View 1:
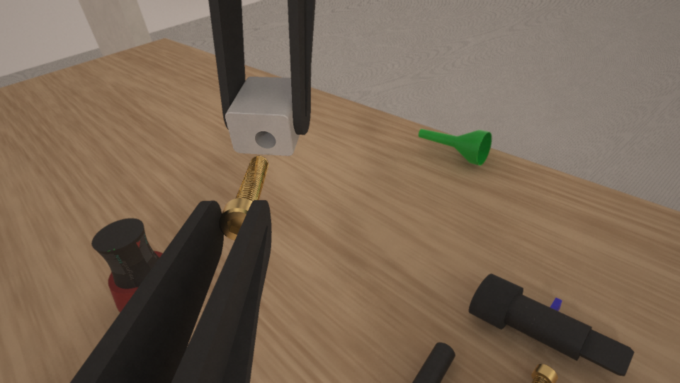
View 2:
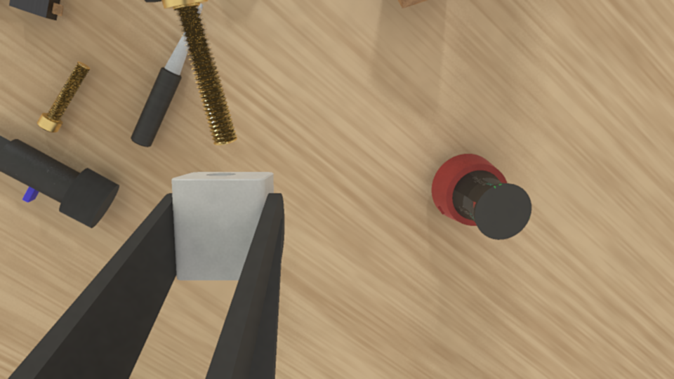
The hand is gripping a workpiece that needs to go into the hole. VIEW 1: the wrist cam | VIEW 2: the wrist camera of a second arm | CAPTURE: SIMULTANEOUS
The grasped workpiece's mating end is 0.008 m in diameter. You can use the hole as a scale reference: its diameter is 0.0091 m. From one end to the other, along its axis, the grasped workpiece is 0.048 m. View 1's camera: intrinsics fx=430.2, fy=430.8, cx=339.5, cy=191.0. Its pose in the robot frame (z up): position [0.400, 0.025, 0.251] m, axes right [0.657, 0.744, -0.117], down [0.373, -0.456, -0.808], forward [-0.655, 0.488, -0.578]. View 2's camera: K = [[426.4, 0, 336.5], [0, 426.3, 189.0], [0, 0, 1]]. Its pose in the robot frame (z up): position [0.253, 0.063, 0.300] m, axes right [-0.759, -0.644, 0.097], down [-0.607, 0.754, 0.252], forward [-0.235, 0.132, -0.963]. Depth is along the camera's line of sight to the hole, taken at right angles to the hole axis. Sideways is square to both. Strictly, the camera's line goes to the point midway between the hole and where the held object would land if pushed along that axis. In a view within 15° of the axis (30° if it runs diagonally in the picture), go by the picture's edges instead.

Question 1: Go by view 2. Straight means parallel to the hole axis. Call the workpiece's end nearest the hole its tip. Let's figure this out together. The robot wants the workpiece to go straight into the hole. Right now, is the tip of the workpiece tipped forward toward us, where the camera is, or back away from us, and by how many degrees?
Back away from us, 13 degrees.
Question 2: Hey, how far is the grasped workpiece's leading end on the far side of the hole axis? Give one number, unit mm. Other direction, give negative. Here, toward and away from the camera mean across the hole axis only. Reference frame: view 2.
5
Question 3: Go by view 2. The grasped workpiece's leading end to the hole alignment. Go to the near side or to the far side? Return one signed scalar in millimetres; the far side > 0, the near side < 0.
-5
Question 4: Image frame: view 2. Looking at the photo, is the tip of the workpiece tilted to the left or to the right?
To the right.
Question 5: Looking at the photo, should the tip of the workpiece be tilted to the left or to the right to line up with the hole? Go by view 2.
To the left.
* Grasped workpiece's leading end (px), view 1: (259, 164)
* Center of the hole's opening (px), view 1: (265, 140)
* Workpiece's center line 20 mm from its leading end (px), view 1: (252, 185)
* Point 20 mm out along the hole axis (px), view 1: (251, 170)
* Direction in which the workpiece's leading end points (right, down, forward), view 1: [-0.03, -0.46, 0.89]
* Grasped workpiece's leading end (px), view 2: (225, 141)
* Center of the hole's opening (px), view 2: (221, 174)
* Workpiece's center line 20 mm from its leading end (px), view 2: (207, 79)
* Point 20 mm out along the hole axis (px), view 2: (218, 109)
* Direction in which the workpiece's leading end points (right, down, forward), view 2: [0.17, 0.90, 0.39]
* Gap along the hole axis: 10 mm
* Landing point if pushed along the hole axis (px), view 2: (226, 172)
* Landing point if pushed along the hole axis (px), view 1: (265, 149)
